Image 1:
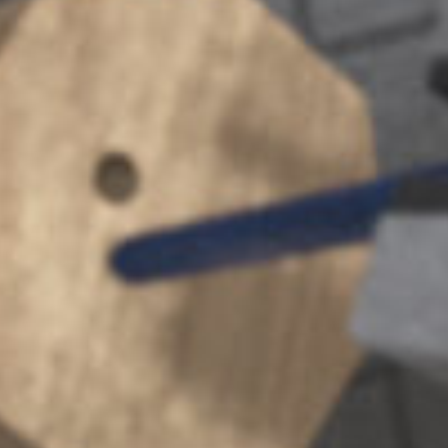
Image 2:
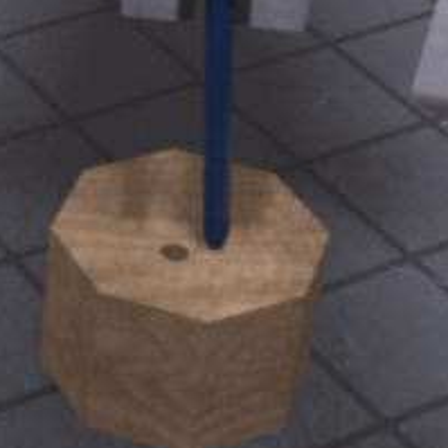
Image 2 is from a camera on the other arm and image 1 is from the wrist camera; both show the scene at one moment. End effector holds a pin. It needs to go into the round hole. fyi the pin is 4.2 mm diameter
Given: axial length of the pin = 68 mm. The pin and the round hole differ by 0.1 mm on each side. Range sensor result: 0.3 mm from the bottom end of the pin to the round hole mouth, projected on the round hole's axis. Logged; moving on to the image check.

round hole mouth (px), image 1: (117, 178)
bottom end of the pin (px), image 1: (118, 263)
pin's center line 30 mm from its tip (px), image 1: (343, 216)
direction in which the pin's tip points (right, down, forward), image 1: [-0.42, 0.14, 0.90]
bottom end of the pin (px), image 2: (215, 245)
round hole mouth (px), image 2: (174, 252)
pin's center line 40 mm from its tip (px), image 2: (219, 27)
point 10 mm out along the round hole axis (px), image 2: (180, 200)
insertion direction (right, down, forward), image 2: [-0.05, 0.86, 0.51]
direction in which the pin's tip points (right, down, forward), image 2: [0.04, 0.86, 0.50]
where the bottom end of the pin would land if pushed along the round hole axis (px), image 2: (215, 247)
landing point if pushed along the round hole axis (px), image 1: (117, 263)

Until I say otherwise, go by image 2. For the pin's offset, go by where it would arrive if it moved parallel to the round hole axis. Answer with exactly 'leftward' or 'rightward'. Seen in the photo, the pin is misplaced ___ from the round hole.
rightward

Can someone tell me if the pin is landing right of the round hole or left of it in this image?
It's landing right of it.

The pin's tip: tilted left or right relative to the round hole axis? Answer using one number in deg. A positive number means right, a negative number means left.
5

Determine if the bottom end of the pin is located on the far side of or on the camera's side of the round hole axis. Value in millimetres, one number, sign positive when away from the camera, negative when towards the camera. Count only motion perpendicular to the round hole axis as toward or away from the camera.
3

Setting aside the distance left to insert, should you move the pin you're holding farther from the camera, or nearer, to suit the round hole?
Nearer
